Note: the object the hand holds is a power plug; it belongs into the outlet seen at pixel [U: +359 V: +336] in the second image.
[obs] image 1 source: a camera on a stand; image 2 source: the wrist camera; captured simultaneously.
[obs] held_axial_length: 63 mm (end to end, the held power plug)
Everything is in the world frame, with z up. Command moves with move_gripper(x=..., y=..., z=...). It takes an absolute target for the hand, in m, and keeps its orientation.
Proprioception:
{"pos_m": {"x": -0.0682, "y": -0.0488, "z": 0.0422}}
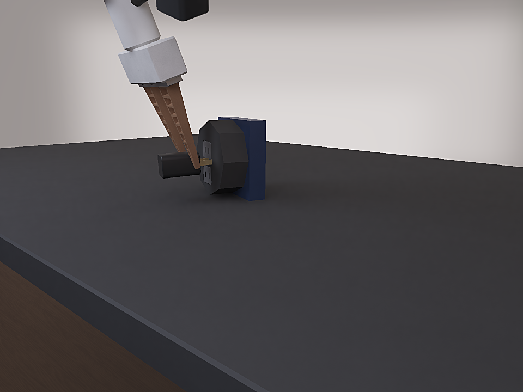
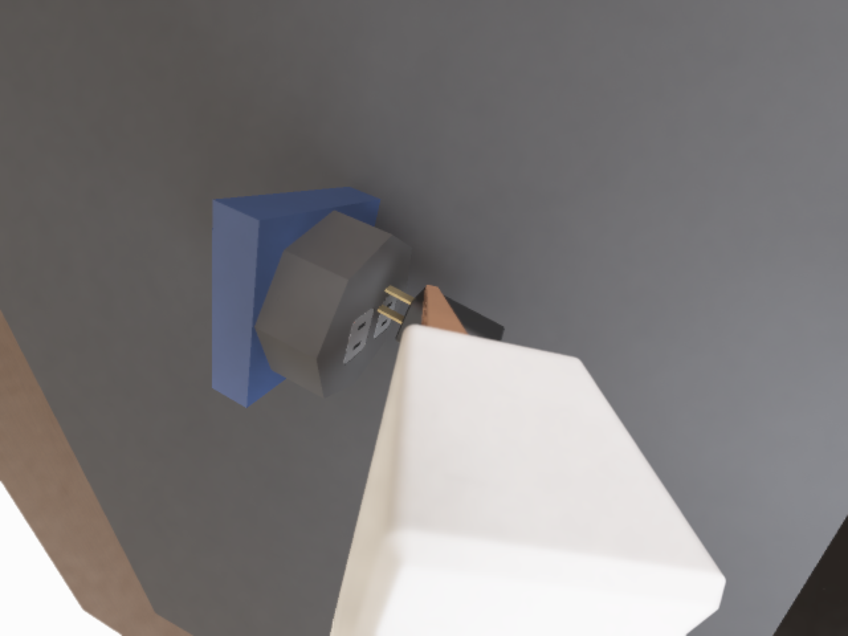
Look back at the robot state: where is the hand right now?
{"x": -0.0682, "y": -0.0488, "z": 0.0422}
